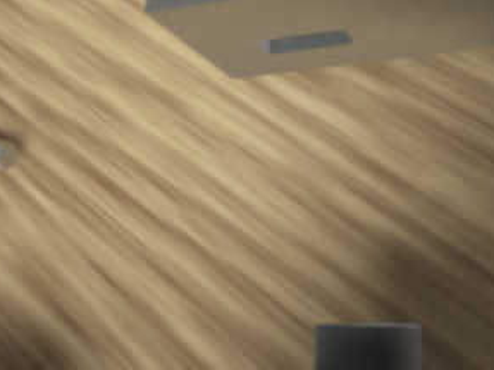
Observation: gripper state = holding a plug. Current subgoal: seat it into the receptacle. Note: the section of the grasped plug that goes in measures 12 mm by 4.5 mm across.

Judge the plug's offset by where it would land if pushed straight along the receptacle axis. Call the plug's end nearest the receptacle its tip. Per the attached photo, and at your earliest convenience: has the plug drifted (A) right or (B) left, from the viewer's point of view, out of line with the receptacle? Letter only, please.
A
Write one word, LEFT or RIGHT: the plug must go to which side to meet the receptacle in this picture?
LEFT
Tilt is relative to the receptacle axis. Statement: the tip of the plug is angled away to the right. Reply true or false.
true
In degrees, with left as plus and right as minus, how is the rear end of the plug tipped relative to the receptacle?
+2°
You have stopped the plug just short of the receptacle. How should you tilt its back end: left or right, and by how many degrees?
Right, 2°
